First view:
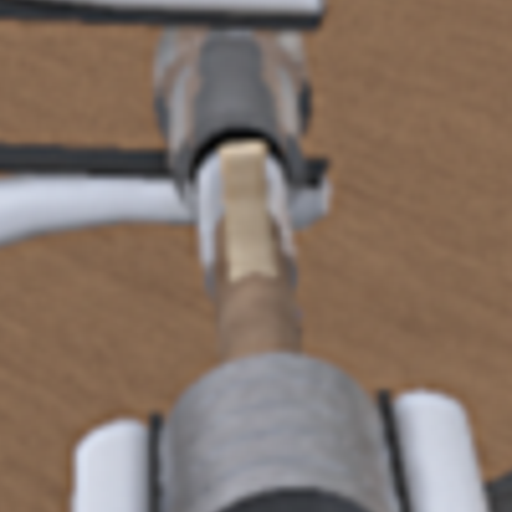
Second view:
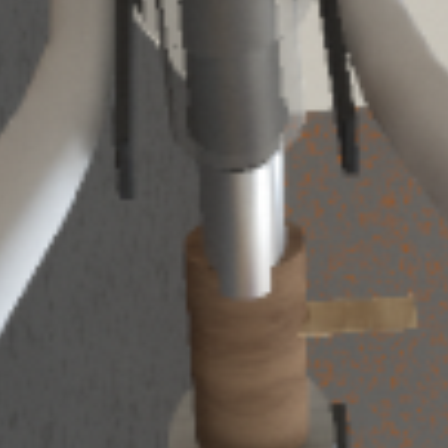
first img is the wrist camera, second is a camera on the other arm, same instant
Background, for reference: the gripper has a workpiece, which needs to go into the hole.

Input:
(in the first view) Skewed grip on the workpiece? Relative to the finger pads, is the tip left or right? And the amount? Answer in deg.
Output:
Left, 1°
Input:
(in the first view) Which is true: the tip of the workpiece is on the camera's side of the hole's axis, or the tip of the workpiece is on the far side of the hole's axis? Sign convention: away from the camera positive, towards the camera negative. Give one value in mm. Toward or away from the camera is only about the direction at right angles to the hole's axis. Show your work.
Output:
The first view: tip at (240, 184), hole at (239, 171)
The second view: tip at (239, 139), hole at (237, 115)
Let g be the gap along the axis, d the offset away from the first view's camera, and s the offset to the right in the first view
s ≈ 0.0 mm
In the first view it looks 1.1 mm out along the axis: 0.41 g + 0.91 d = 1.1
In the second view it looks 1.9 mm out along the axis: 0.67 g - 0.03 d - 0.74 s = 1.9
Solving: g = 2.8 mm, d = -0.1 mm
=> -0.1
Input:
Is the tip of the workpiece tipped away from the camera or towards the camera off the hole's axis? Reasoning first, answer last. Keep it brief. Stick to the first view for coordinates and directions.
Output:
Tip at (240, 184)
30 mm back along its center line: (262, 372)
If it were straight, that would be at (253, 361)
The difference has a component of 12.2 px away from the camera
At about 12.54 px/mm, that's 12.2 / 12.54 = 1.0 mm
Its tail end leans asin(1.0 / 30) = 2° that way, so its tip points towards the camera
=> Towards
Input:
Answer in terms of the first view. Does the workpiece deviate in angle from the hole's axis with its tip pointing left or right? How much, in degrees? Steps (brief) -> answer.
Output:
Tip at (240, 184)
30 mm back along its center line: (262, 372)
If it were straight, that would be at (253, 361)
The difference has a component of 8.6 px right
At about 14.22 px/mm, that's 8.6 / 14.22 = 0.6 mm
Its tail end leans asin(0.6 / 30) = 1° that way, so its tip points left
=> Left, 1°
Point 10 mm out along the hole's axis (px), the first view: (242, 223)
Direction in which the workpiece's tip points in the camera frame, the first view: [-0.13, -0.38, 0.92]
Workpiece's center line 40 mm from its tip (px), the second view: (251, 431)
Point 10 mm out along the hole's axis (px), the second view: (244, 198)
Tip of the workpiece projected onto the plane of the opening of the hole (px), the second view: (237, 115)
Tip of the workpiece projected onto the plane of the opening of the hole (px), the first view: (238, 170)
